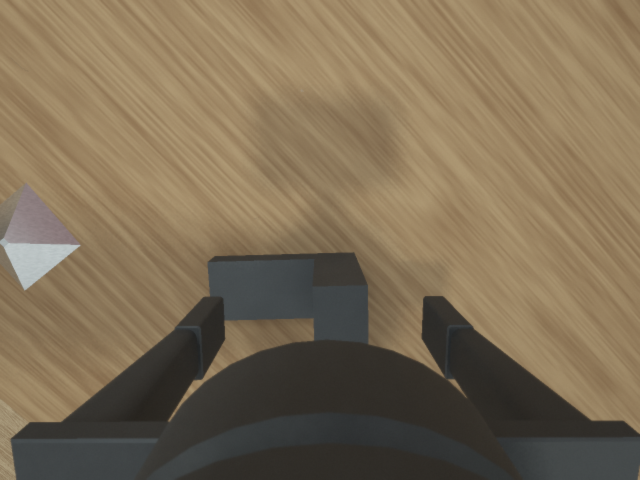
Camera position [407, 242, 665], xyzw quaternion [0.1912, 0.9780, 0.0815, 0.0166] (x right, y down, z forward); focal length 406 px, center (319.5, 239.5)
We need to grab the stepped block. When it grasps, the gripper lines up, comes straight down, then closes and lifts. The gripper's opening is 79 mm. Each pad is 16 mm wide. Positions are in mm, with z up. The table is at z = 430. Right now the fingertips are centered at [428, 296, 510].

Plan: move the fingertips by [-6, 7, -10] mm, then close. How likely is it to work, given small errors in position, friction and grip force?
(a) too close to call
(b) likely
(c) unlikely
a
